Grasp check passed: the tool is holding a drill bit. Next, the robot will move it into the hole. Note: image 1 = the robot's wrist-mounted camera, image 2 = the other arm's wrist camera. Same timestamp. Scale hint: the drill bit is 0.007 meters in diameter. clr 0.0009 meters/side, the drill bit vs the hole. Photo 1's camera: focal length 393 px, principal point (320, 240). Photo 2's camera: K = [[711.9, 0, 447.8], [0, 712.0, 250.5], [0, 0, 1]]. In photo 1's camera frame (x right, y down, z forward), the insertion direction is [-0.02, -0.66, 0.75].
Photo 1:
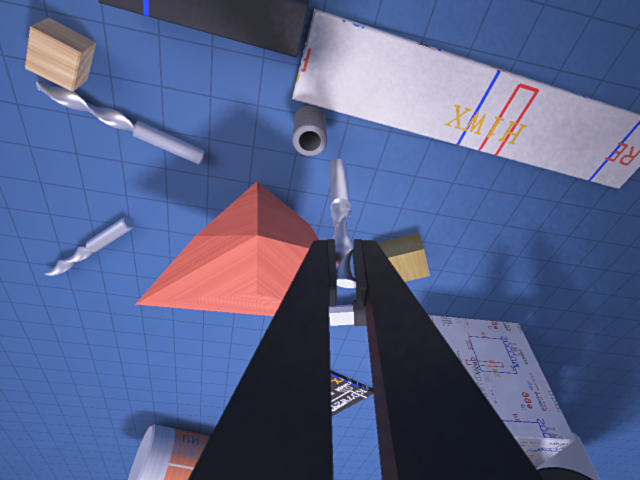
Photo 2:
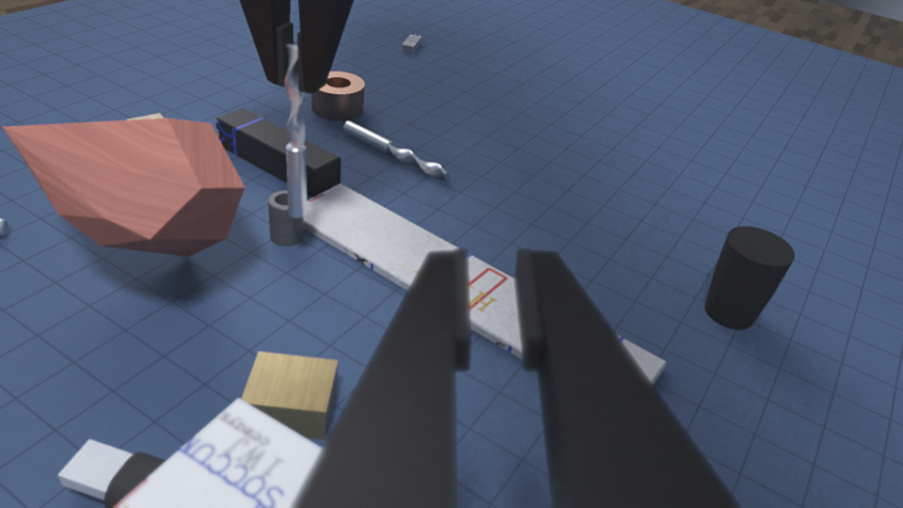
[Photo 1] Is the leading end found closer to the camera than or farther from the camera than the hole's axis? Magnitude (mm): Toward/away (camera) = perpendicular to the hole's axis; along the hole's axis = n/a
farther, 10.3 mm
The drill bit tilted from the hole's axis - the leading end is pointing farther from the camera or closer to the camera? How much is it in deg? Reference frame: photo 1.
farther, 1.4°
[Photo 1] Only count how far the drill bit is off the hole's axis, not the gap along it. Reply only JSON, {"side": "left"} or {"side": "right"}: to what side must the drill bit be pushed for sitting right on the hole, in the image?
{"side": "left"}
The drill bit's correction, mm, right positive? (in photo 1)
-10.7 mm
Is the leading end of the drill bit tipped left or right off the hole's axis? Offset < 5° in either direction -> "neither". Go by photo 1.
neither
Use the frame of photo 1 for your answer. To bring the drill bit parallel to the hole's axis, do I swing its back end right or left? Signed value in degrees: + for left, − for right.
-1.0
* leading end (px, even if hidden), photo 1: (337, 165)
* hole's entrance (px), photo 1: (309, 141)
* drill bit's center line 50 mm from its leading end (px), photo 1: (343, 245)
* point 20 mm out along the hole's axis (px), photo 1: (309, 167)
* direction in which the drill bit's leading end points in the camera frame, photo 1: [0.00, -0.64, 0.77]
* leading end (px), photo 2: (297, 214)
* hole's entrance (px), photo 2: (285, 199)
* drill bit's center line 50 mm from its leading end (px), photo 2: (294, 92)
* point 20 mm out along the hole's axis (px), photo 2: (284, 155)
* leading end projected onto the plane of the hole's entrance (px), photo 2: (297, 219)
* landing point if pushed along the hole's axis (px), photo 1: (337, 162)
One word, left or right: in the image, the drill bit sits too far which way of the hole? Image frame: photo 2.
right
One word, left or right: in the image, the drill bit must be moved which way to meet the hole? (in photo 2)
left
